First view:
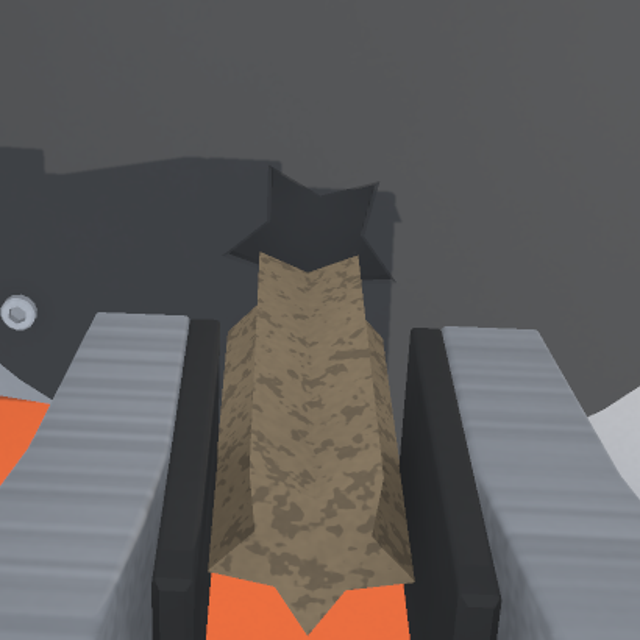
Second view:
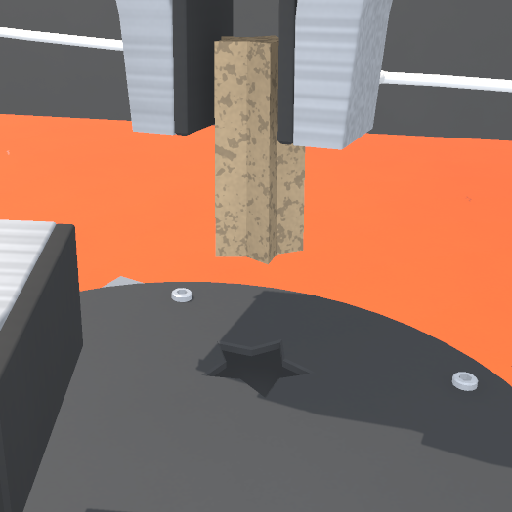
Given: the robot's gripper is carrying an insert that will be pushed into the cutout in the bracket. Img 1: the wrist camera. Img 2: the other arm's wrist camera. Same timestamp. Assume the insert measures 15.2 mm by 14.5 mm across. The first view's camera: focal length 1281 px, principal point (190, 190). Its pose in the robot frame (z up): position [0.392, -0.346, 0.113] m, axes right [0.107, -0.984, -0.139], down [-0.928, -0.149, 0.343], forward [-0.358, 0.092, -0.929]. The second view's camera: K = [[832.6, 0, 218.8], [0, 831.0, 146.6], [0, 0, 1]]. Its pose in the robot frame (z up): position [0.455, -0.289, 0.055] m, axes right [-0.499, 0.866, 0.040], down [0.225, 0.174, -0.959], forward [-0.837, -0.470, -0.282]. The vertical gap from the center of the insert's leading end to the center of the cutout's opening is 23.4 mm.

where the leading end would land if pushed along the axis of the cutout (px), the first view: (317, 225)
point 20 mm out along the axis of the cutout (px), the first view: (303, 318)
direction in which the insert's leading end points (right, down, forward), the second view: [0.00, 0.98, 0.21]

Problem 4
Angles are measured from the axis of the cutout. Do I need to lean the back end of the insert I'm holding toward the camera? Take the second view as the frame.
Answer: Yes.

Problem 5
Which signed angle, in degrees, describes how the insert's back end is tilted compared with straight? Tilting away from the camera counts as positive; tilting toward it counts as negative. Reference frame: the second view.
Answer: +4°
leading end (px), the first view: (305, 313)
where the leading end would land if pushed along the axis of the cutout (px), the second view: (249, 369)

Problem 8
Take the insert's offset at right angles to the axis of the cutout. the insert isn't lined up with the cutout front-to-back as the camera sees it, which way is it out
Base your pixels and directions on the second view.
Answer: forward, toward the camera
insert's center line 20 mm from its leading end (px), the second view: (256, 134)
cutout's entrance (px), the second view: (256, 364)

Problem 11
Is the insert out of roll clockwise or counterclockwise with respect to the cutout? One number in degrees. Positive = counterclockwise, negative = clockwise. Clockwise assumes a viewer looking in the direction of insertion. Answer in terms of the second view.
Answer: +6

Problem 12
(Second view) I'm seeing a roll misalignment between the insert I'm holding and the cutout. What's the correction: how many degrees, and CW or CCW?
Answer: 6° CW

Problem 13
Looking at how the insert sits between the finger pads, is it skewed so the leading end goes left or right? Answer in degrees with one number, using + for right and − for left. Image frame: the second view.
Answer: 0
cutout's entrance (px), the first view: (312, 243)
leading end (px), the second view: (256, 248)

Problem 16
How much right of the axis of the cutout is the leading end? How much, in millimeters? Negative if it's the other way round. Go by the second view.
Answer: -1.2
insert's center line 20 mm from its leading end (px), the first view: (309, 427)

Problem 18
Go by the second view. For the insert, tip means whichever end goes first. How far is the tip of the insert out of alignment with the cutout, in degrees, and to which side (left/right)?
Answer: 3 degrees, right

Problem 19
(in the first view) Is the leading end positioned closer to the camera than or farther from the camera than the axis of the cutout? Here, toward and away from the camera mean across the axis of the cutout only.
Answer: closer
